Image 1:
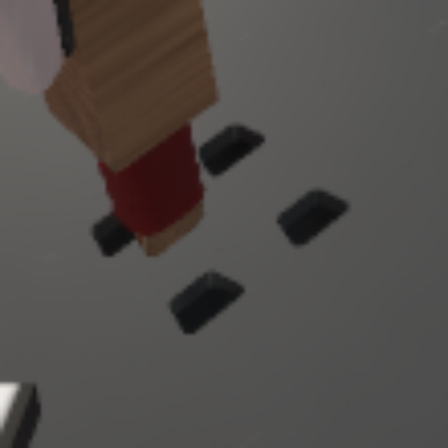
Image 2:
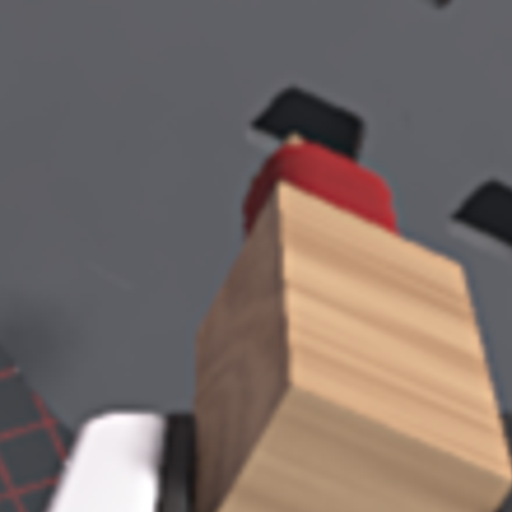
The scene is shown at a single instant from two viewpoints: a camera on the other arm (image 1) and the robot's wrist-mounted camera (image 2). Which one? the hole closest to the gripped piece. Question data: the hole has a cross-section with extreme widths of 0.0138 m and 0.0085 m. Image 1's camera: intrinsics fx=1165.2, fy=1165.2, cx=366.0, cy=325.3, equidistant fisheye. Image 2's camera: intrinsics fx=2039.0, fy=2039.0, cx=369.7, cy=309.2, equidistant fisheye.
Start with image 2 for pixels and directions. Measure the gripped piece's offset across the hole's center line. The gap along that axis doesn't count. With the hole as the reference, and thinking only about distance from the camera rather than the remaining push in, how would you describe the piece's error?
Closer to the camera than the target
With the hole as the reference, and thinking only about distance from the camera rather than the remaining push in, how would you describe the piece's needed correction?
Further from the camera
